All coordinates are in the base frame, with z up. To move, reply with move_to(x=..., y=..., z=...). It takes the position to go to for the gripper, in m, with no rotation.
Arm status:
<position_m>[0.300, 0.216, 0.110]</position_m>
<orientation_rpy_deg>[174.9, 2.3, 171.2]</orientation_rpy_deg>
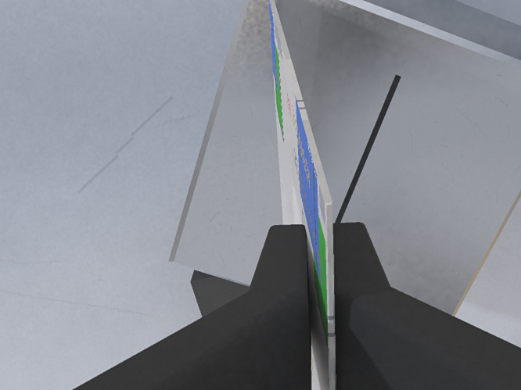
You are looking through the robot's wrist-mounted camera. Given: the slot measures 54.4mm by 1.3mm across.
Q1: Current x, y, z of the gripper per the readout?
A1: [0.300, 0.216, 0.110]
